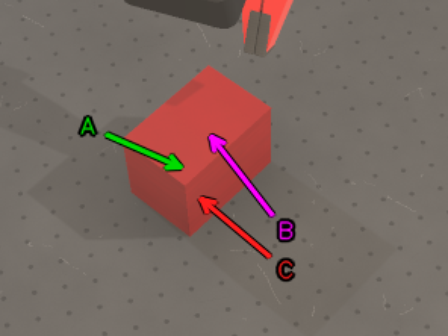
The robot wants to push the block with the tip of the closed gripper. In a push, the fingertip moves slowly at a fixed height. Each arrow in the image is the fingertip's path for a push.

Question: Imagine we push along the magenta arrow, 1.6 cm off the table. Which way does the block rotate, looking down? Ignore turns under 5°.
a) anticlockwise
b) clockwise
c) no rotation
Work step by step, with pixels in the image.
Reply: The push goes from [272, 214] to [211, 137].
In the image, it goes mostly up.
The center of mass is at [199, 151]. Projected to the push's height, it's at [200, 160].
The push's line passes right of the center of mass.
Pushing up, right of the center of mass, turns it counterclockwise.
Answer: a
